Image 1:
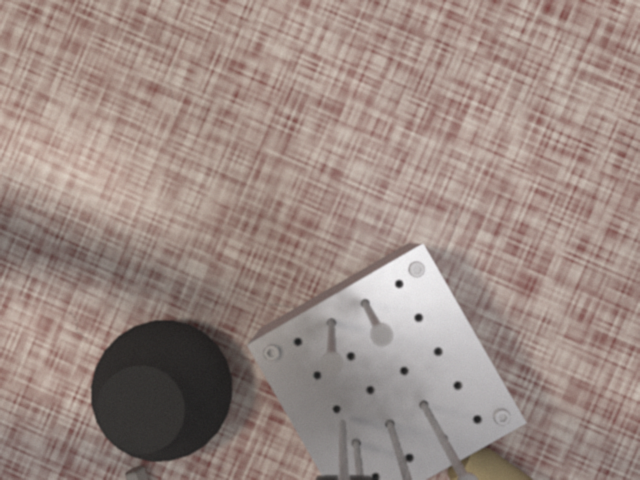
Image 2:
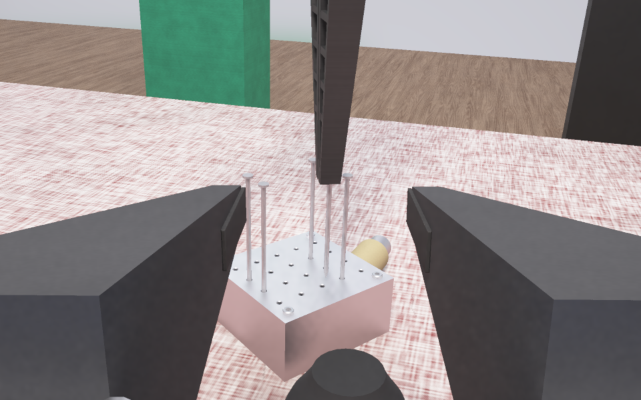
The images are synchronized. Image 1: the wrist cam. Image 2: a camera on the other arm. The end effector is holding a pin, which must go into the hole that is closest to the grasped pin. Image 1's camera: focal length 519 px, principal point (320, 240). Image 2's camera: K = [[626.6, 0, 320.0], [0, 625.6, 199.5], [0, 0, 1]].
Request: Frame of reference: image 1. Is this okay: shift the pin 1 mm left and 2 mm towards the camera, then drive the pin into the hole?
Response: Yes. It's already straight, so go ahead.
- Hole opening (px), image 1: (336, 409)
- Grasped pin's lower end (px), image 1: (342, 419)
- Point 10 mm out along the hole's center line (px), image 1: (337, 421)
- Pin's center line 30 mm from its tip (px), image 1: (343, 463)
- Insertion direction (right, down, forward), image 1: [0.02, 0.00, 1.00]
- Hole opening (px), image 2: (322, 285)
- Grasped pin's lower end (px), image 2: (325, 277)
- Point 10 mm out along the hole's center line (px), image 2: (322, 266)
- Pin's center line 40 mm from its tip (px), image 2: (329, 195)
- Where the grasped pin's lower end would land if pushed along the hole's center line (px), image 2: (325, 283)
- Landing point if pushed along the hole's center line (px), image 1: (341, 415)
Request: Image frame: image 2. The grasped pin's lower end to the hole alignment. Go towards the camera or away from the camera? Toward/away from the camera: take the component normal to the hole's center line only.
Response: Towards
